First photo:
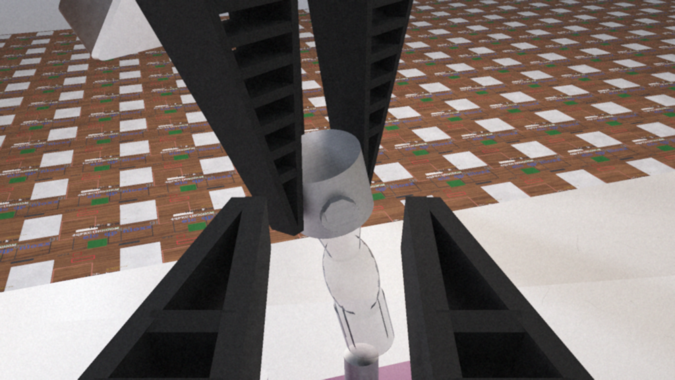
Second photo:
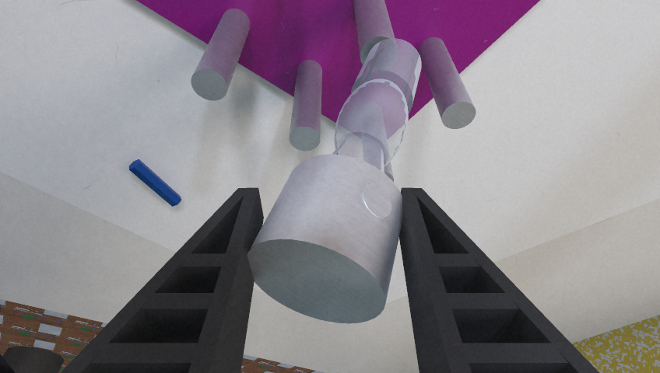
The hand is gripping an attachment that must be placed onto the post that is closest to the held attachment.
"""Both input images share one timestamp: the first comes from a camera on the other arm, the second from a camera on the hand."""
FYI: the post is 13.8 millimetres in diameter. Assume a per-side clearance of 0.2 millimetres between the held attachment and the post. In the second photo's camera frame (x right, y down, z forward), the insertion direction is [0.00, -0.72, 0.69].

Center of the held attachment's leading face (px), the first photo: [370, 338]
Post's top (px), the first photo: [361, 354]
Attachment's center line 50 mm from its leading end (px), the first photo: [344, 248]
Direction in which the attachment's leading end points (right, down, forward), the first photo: [0.21, 0.76, 0.61]
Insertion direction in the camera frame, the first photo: [0.03, 0.90, 0.44]
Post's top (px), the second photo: [379, 55]
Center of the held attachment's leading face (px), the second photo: [393, 65]
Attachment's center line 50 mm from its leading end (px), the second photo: [361, 152]
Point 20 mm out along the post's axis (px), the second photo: [384, 84]
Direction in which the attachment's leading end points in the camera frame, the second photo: [0.28, -0.68, 0.68]
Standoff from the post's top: 5.4 mm
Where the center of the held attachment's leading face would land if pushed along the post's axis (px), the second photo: [391, 57]
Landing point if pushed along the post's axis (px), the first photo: [370, 349]
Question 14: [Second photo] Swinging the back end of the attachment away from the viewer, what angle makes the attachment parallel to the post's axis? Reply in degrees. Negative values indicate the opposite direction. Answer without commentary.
6
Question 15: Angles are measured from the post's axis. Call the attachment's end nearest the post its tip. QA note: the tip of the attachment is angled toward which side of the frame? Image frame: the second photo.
Right
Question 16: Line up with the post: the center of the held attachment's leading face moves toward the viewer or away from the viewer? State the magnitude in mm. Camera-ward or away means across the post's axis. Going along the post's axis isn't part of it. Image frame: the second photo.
Toward, 2.4 mm
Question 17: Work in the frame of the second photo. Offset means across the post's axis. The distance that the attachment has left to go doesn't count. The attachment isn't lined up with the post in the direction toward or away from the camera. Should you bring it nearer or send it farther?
Nearer
